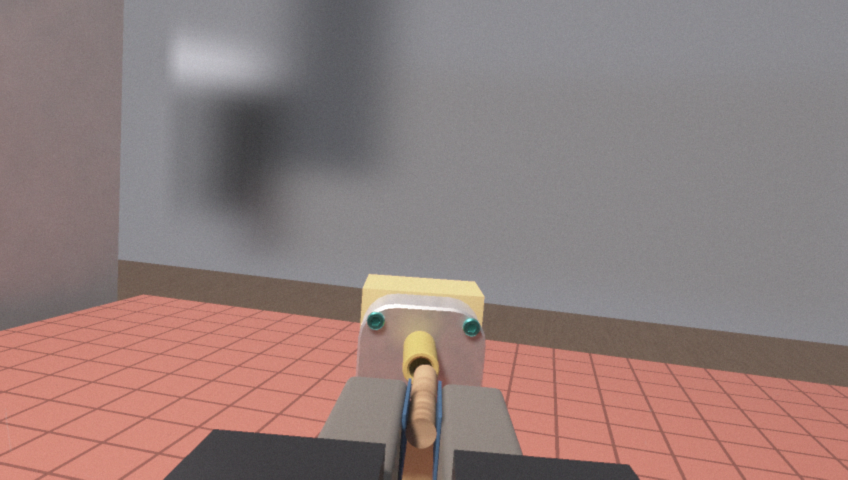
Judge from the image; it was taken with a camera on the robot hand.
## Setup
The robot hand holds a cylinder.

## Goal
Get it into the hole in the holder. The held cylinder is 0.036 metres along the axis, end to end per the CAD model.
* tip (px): [425, 376]
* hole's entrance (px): [420, 369]
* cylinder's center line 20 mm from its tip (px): [423, 404]
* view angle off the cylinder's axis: 17°
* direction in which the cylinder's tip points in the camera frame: [0.03, -0.06, 1.00]
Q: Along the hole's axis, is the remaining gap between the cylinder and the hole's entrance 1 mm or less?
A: no
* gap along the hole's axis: 25 mm
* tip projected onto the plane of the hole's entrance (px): [423, 347]
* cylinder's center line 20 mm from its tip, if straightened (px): [427, 408]
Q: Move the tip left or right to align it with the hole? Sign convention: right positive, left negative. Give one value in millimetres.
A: -1
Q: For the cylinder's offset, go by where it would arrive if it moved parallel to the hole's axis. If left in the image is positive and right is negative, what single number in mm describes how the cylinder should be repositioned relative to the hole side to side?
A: +1 mm
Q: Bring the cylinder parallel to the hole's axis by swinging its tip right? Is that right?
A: no
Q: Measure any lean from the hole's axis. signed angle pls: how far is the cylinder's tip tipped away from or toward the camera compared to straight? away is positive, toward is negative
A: +3°
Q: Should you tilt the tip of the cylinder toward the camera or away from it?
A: toward
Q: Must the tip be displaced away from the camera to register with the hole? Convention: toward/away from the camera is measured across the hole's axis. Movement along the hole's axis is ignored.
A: yes
